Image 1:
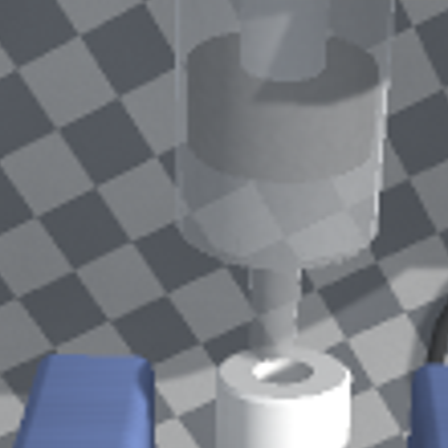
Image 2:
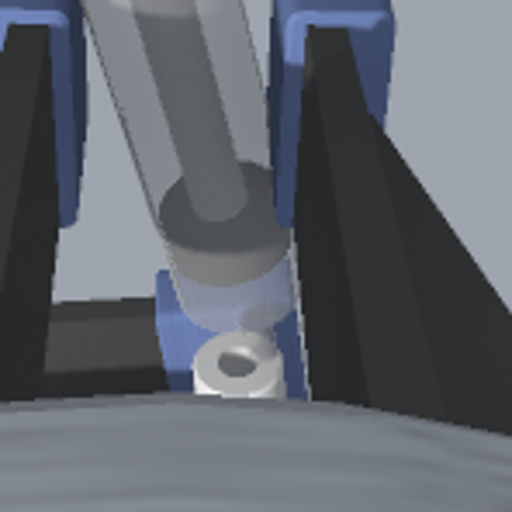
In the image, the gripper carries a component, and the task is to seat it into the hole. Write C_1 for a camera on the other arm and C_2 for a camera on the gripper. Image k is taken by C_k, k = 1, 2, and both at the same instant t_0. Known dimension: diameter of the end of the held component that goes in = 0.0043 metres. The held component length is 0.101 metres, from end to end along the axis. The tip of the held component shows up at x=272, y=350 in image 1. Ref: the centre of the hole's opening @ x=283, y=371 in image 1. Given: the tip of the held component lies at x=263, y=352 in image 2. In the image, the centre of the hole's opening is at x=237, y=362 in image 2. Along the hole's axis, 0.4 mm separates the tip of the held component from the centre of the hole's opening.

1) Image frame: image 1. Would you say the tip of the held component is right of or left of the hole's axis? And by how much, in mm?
left, 1.0 mm

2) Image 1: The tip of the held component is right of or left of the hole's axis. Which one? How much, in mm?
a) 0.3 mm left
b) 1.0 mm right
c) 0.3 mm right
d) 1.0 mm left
d

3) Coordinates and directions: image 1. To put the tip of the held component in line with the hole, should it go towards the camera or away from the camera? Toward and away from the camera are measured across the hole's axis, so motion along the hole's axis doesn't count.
towards

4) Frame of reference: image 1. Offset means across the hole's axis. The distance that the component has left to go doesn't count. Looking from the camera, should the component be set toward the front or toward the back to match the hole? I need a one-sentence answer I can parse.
It should be set toward the front.

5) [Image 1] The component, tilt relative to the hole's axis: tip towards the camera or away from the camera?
away

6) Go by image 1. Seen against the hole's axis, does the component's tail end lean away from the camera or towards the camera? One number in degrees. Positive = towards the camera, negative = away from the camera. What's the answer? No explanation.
8.5

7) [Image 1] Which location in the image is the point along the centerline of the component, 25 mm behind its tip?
x=283, y=57

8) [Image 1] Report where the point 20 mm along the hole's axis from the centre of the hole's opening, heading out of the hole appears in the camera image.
x=289, y=125

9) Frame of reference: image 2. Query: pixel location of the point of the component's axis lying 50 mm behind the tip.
x=165, y=13

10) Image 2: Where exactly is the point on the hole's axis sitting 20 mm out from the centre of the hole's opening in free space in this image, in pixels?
x=227, y=236

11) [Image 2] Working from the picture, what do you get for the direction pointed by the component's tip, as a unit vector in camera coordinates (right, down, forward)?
[0.22, 0.81, 0.54]

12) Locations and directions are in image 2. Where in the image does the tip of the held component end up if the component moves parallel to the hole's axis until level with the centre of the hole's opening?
x=263, y=354

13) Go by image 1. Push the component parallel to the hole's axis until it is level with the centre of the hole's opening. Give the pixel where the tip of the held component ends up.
x=271, y=354

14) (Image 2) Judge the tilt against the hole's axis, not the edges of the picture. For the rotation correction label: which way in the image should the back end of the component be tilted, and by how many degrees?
Right, 8.6°

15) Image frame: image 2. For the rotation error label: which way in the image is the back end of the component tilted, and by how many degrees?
Left, 8.6°
